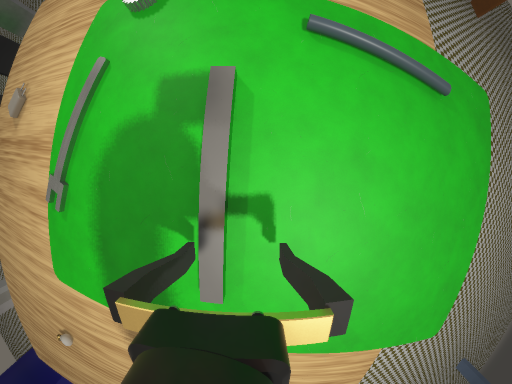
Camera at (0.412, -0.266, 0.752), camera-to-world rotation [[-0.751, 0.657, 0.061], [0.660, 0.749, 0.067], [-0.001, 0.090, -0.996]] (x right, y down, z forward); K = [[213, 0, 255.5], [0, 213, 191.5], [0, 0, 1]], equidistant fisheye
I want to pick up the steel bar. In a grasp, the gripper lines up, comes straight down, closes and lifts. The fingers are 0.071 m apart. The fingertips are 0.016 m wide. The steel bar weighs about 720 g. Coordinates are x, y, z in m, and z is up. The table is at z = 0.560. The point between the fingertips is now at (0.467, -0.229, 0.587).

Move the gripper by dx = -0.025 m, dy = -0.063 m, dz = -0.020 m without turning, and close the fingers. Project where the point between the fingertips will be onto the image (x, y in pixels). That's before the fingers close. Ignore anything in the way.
(212, 174)

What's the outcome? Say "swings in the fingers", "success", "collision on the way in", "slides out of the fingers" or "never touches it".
success
